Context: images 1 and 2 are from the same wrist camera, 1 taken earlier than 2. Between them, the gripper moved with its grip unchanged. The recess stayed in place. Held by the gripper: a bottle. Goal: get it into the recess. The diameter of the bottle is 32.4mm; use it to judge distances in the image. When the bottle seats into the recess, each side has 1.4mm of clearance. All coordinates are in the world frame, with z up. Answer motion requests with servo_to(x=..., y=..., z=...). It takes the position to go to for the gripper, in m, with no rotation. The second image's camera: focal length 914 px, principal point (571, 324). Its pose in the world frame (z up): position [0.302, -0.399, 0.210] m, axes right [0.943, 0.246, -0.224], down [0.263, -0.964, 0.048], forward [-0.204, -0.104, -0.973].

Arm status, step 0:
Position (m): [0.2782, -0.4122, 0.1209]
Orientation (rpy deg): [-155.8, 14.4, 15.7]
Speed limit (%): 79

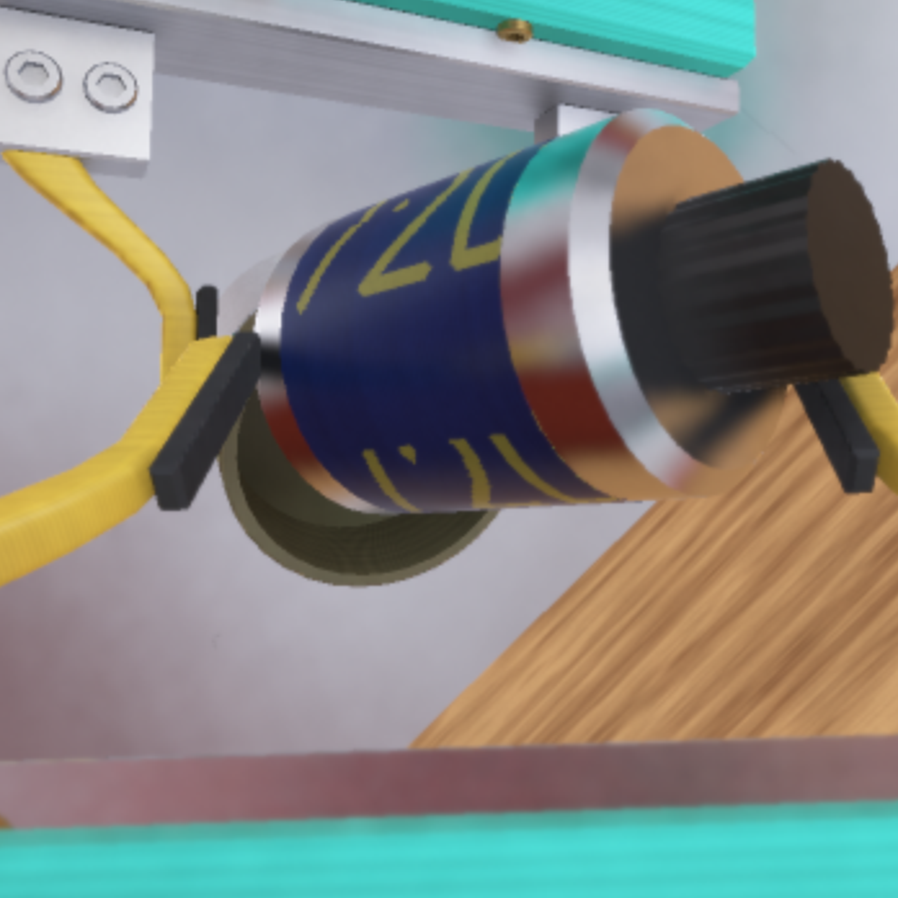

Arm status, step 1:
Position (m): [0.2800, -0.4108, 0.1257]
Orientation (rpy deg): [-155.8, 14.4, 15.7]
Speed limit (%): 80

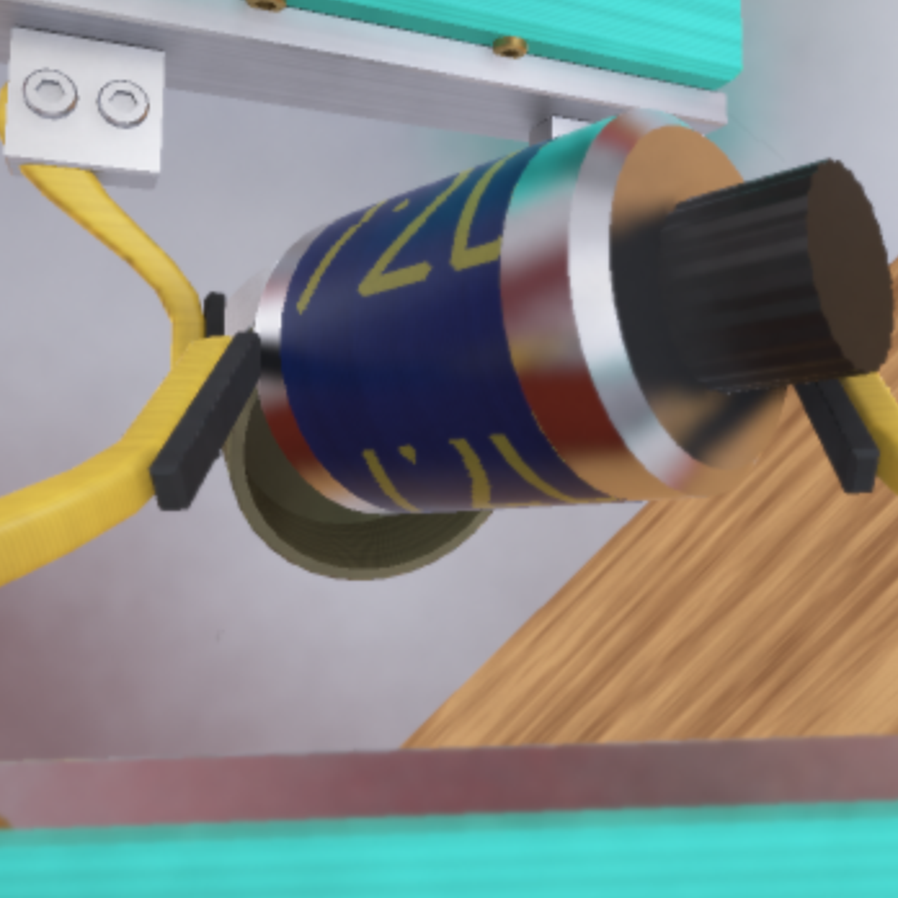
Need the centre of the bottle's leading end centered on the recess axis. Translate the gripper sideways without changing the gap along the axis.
servo_to(x=0.2865, y=-0.4240, z=0.1204)
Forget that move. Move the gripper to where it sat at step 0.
servo_to(x=0.2782, y=-0.4122, z=0.1209)
